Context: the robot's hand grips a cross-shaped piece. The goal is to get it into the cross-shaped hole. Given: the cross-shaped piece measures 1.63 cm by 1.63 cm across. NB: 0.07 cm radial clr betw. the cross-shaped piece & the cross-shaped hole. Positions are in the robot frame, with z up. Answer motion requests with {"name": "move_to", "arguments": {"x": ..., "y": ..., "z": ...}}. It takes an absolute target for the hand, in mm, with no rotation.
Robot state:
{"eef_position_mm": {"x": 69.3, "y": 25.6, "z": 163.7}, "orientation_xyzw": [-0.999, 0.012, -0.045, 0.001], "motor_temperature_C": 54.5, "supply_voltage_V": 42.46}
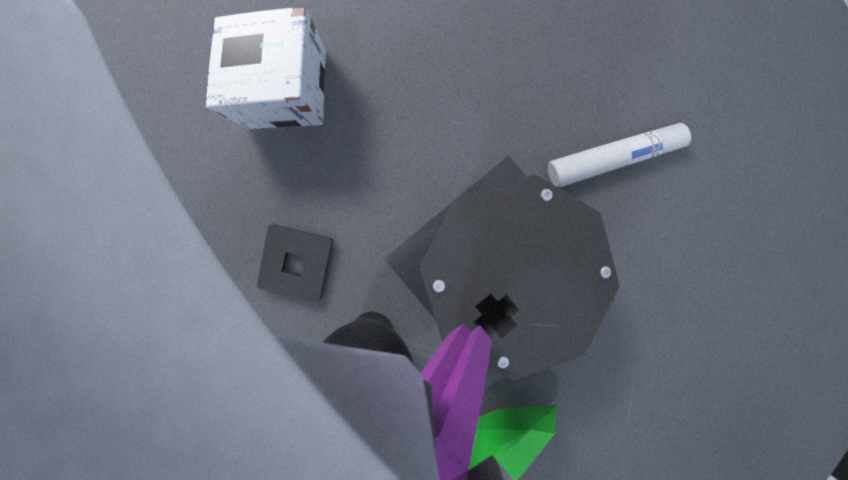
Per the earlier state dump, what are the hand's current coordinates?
{"x": 69.3, "y": 25.6, "z": 163.7}
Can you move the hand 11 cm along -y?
{"name": "move_to", "arguments": {"x": 69.3, "y": -84.4, "z": 163.7}}
